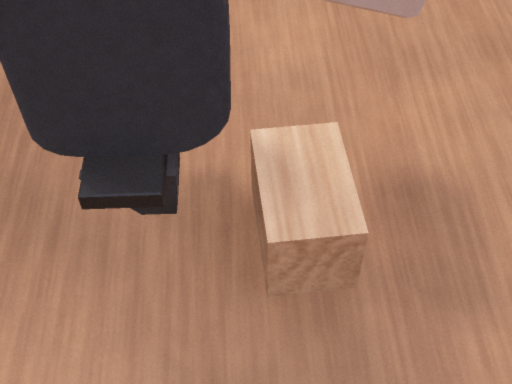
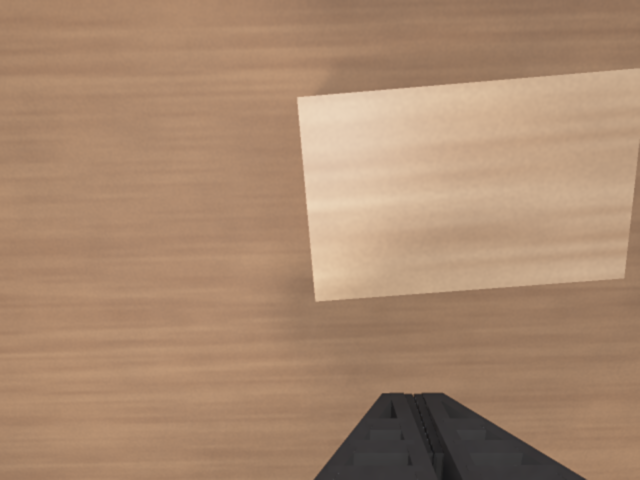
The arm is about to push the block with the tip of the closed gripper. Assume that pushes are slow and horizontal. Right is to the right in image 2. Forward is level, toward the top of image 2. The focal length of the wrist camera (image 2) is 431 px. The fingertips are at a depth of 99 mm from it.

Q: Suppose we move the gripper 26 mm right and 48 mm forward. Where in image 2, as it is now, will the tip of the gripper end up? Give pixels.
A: (555, 212)

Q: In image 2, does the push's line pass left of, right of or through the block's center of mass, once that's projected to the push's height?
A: Right of it

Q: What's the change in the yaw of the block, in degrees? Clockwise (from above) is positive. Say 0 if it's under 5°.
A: -27

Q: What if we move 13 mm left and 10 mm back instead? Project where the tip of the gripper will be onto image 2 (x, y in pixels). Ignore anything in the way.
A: (352, 454)
